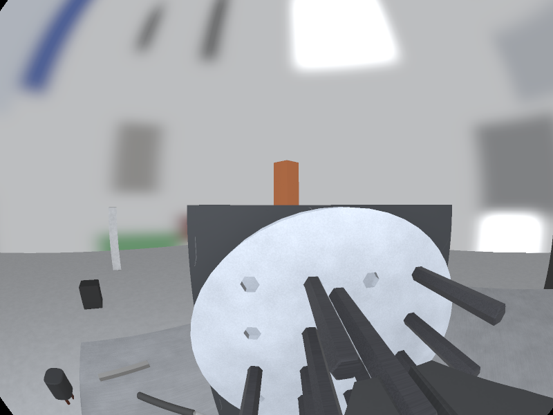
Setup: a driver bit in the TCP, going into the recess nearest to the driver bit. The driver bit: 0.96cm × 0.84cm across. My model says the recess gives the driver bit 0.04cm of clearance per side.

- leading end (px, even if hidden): [337, 294]
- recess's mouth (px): [371, 280]
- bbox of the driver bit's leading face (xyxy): [330, 288, 345, 301]
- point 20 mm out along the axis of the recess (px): [386, 293]
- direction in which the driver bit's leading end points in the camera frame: [0.00, 0.00, 1.00]
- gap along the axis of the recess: 11.6 mm
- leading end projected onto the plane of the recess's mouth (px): [332, 286]
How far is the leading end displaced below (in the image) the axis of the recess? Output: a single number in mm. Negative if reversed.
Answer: 1.7
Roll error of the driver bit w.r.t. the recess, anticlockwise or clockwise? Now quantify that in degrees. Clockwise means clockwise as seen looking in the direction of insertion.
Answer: 0°
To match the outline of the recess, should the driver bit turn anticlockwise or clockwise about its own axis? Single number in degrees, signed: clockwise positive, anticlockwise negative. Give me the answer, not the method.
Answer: 0
